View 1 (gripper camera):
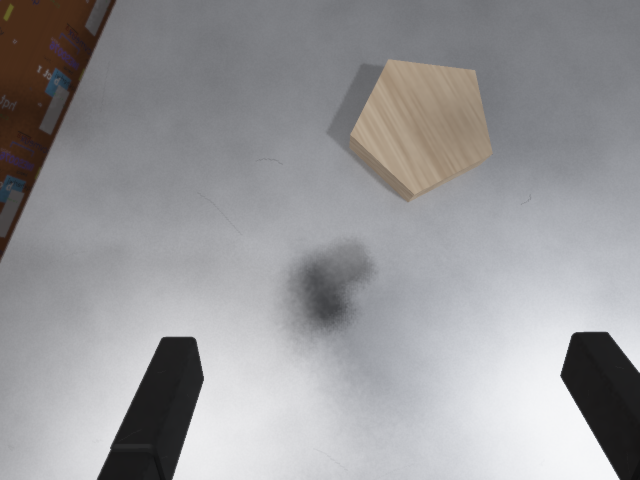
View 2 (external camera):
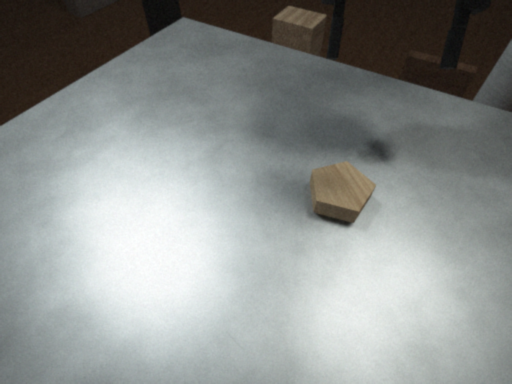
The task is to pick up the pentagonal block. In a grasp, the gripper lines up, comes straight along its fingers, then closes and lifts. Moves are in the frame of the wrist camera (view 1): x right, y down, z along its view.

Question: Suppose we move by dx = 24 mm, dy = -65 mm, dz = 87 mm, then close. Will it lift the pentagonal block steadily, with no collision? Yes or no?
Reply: Yes
